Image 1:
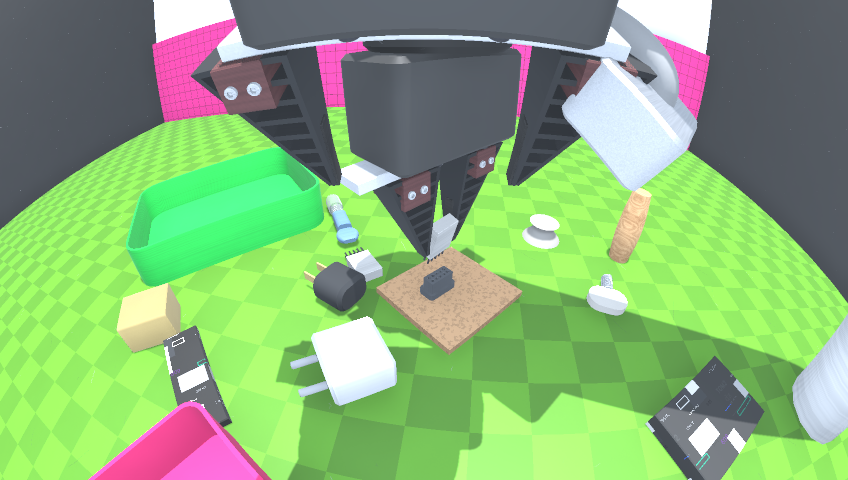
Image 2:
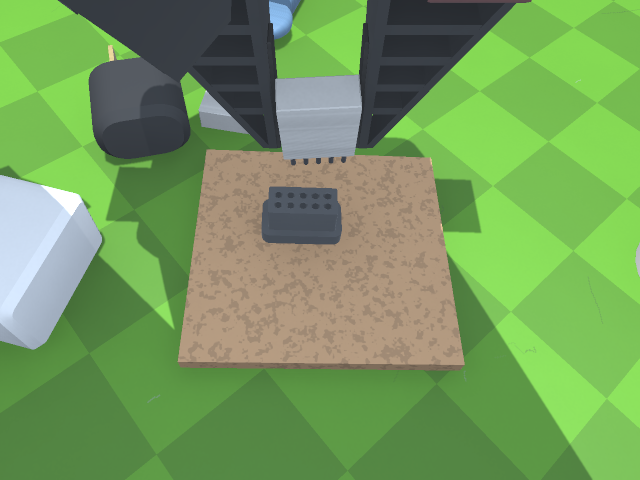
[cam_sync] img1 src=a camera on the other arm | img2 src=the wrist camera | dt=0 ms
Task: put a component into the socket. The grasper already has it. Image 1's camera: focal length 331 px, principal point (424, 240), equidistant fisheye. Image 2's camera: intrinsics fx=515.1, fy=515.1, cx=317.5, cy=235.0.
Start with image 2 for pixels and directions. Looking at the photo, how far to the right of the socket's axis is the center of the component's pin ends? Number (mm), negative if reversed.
3.1
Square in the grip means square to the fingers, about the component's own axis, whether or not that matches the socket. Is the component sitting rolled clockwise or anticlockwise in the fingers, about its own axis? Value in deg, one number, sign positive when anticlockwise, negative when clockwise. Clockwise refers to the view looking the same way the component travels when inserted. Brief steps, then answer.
Across its tip, its midline runs from (290, 157) to (345, 154)
Square in the fingers, that would run from (290, 156) to (345, 156)
So it's rolled about 3° anticlockwise
Answer: 3
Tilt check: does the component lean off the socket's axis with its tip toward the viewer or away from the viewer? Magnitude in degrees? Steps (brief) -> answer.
Tip at (318, 156)
30 mm back along its center line: (318, 102)
If it were straight, that would be at (326, 70)
The difference has a component of 27.2 px toward the viewer
At about 3.06 px/mm, that's 27.2 / 3.06 = 8.9 mm
Its tail end leans asin(8.9 / 30) = 17° that way, so its tip points away from the viewer
Answer: away, 17 deg
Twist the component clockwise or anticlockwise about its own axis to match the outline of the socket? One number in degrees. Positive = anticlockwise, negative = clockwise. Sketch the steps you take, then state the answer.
Across its tip, its midline runs from (290, 157) to (345, 154)
Matched to the socket, that would run from (290, 156) to (345, 156)
So it's rolled about 3° anticlockwise
Answer: -3
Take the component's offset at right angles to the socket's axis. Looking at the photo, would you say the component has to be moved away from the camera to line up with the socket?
No
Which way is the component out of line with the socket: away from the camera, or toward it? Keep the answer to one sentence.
It is out of line away from the camera.
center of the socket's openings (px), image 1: (438, 274)
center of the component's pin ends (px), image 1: (433, 256)
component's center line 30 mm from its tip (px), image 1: (442, 227)
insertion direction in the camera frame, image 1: [-0.03, 0.82, 0.57]
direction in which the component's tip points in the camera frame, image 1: [-0.17, 0.63, 0.76]
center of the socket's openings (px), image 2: (303, 200)
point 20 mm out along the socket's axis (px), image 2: (306, 153)
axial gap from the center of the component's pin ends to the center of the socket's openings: 8.1 mm
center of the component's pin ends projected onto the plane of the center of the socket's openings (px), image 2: (316, 174)
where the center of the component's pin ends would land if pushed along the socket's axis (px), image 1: (432, 265)
